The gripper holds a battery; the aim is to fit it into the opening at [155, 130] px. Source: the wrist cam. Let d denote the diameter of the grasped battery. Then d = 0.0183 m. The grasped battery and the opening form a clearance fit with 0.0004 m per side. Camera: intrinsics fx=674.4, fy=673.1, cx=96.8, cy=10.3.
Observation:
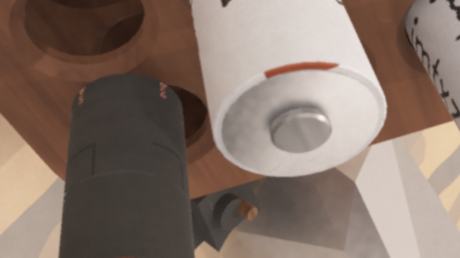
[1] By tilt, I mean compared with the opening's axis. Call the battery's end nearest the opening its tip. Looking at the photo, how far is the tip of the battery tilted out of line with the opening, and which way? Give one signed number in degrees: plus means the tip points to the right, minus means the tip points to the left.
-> 2.0°

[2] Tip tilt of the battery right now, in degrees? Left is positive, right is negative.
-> -2.0°

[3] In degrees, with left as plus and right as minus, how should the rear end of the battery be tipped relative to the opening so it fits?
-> -2.0°

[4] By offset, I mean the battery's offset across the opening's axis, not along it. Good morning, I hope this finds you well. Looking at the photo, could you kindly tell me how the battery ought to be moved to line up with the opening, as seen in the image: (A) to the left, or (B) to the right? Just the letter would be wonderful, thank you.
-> B

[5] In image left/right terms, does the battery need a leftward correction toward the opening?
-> No

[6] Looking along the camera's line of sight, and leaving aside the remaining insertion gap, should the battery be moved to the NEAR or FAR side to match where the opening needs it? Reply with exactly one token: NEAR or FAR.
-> FAR

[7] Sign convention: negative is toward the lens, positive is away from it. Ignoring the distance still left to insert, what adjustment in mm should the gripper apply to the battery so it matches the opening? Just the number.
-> 8
